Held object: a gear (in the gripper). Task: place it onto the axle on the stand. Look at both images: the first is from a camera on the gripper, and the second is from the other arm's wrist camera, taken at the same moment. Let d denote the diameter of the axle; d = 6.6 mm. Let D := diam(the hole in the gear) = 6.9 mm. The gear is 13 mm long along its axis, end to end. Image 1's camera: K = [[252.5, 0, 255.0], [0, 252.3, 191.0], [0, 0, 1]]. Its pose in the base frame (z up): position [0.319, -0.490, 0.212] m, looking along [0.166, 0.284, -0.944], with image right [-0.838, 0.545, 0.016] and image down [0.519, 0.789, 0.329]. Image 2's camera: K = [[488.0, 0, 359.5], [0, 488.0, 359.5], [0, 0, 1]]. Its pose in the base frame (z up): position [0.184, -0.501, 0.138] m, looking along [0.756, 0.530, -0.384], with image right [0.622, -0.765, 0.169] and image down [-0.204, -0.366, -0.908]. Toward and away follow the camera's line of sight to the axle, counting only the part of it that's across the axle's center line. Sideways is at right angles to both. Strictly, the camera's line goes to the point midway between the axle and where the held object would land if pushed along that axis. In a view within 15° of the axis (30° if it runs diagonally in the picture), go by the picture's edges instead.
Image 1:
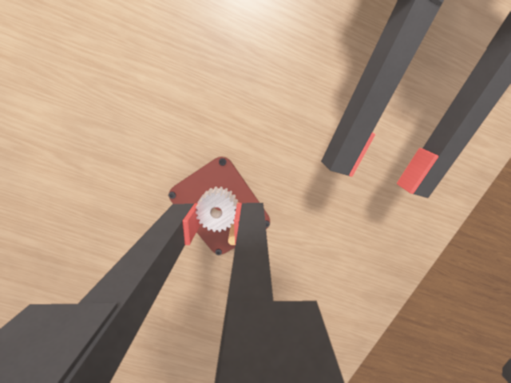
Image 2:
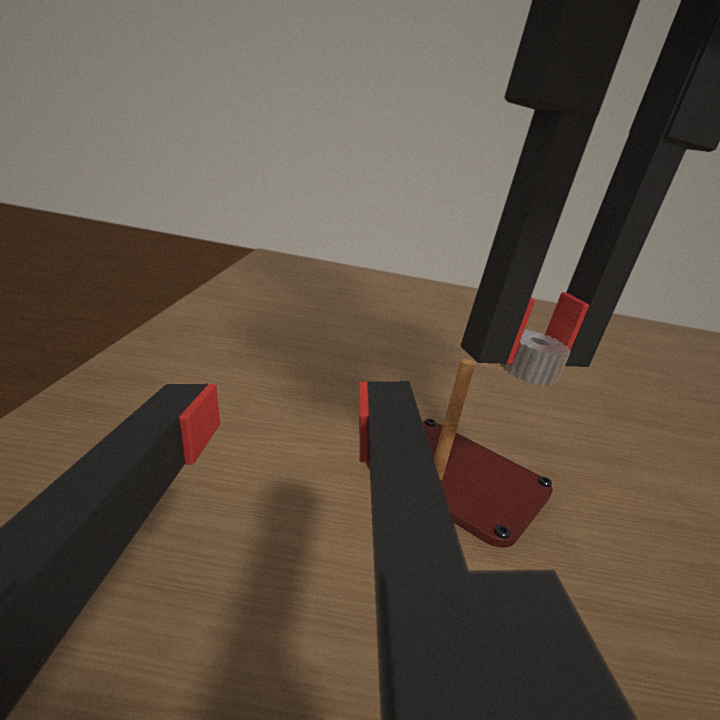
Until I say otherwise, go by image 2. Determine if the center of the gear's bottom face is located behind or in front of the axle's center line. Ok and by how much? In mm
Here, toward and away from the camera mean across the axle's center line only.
In front, 19.6 mm

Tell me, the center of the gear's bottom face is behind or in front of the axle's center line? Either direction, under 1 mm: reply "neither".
In front

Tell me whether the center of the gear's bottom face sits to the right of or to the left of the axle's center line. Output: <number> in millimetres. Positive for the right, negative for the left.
24.0

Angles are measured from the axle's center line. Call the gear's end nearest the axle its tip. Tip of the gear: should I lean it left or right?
Right.
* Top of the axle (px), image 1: (233, 240)
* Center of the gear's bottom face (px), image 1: (219, 205)
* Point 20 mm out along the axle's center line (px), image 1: (230, 258)
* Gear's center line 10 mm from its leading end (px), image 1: (216, 211)
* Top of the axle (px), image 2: (468, 361)
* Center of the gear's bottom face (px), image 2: (528, 371)
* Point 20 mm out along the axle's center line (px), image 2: (479, 319)
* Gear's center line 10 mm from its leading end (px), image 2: (537, 347)
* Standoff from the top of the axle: 10.4 mm
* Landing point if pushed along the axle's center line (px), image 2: (520, 394)
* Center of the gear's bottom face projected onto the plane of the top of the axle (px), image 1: (221, 198)
